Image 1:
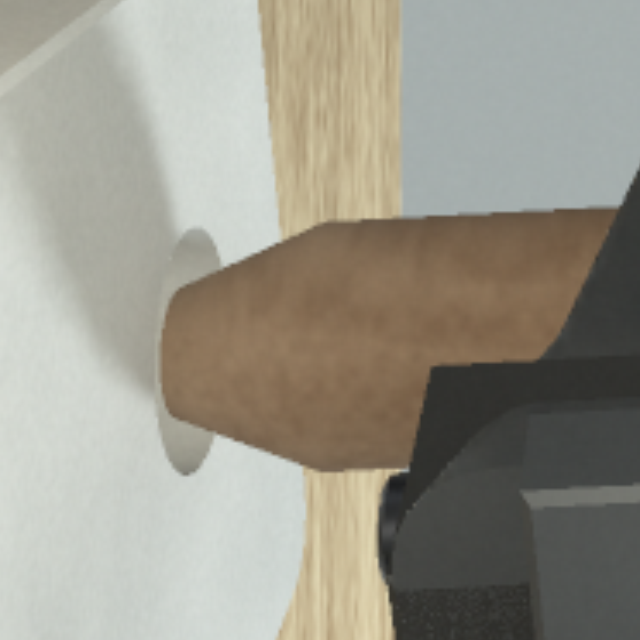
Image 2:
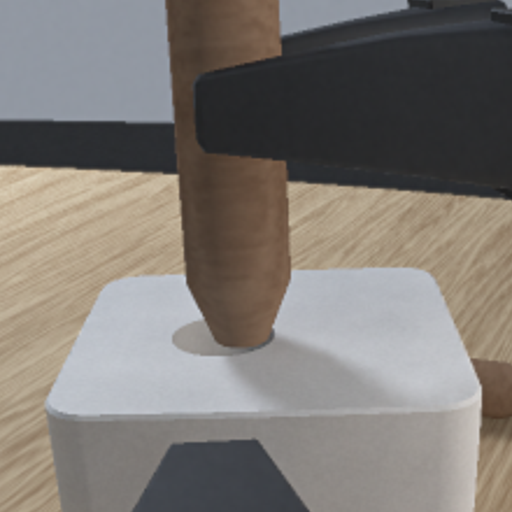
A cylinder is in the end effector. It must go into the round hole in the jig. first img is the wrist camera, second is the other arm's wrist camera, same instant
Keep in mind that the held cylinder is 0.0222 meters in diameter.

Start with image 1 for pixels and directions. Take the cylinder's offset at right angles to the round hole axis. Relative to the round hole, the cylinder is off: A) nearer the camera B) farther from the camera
A
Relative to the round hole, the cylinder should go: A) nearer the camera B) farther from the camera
B
